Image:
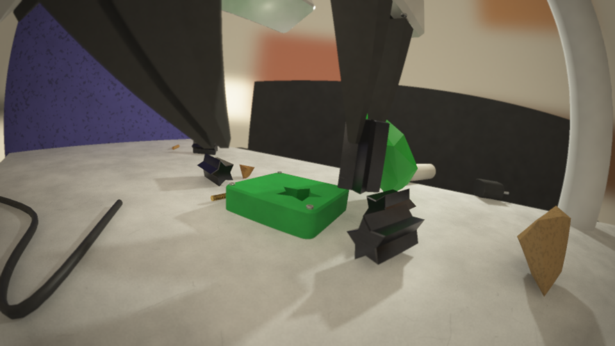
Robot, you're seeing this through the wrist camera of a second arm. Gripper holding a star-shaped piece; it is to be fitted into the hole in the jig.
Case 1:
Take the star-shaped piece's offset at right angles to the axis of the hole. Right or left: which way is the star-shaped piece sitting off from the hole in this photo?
right
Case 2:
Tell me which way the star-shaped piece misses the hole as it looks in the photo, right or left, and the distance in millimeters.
Right, 40.0 millimeters
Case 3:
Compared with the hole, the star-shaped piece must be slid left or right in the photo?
Left
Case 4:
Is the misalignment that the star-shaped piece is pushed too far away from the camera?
No
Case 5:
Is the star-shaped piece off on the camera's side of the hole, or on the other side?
the camera's side
